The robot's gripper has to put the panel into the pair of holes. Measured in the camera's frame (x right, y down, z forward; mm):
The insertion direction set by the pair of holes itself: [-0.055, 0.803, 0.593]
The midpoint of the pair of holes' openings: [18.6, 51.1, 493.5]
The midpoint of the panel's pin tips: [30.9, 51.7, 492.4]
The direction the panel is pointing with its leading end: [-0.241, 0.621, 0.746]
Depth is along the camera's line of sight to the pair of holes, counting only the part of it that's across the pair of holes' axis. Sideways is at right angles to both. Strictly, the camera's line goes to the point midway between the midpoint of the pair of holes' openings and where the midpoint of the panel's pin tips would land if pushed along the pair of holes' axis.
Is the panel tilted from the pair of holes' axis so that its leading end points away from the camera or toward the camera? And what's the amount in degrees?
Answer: Away, 12°
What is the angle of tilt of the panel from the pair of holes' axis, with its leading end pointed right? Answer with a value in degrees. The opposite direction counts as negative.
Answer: -12
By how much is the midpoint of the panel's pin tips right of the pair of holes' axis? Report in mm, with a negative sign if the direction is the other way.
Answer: 12.3
